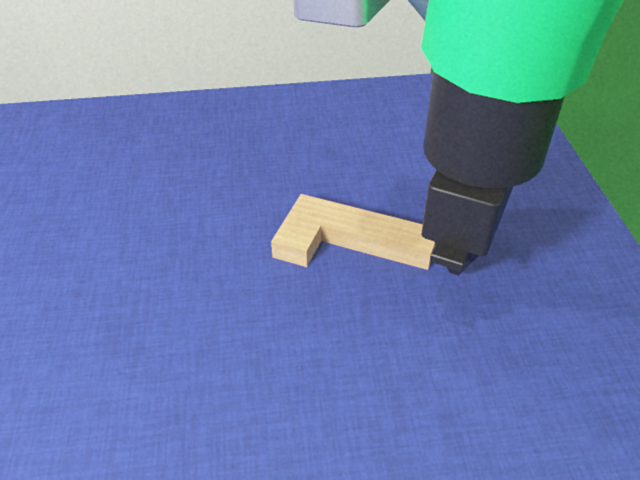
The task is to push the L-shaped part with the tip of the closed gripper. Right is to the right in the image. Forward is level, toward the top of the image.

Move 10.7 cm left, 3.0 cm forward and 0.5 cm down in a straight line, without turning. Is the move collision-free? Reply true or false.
false
